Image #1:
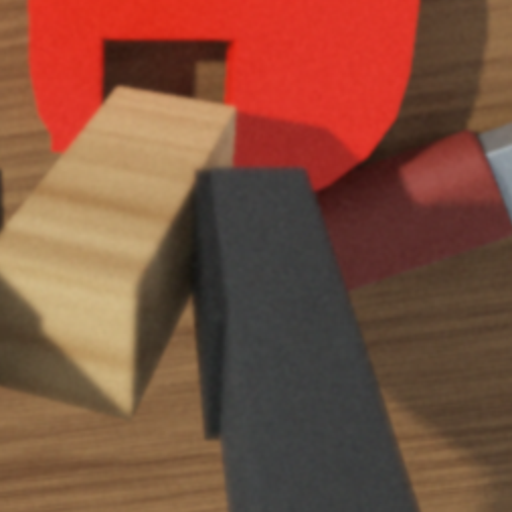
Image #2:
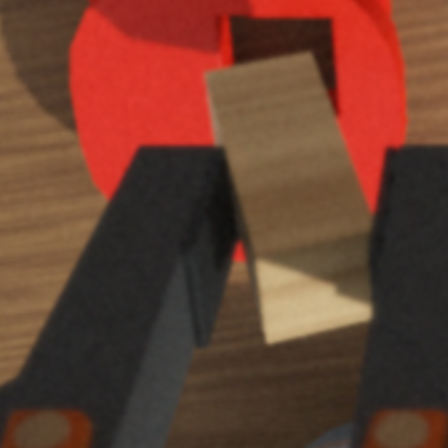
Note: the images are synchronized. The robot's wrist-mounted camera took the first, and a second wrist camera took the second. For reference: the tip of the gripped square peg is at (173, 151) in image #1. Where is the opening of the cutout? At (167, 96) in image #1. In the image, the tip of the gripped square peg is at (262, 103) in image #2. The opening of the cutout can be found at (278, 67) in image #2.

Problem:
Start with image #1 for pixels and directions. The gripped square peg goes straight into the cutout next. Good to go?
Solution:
No. Swing the gripped square peg's back end 19 deg right and 9 deg away from the camera, pivoting on its tip. Then guide it straight in.
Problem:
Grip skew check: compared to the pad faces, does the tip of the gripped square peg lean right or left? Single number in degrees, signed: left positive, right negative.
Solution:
-20
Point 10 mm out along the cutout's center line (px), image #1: (171, 147)
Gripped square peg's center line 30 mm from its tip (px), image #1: (73, 311)
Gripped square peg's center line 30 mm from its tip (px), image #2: (314, 264)
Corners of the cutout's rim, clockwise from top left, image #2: (215, 16), (331, 17), (338, 115), (226, 114)
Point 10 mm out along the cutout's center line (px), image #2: (265, 107)
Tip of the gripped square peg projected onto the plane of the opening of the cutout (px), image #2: (275, 63)
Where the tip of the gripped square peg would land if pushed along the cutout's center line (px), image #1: (169, 100)
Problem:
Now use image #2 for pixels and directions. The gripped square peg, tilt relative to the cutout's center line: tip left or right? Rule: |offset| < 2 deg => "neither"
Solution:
Left
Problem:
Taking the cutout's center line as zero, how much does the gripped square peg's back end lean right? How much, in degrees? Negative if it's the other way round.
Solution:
21
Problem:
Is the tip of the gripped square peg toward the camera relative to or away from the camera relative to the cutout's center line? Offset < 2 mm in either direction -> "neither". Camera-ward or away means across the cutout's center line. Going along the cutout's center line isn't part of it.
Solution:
neither
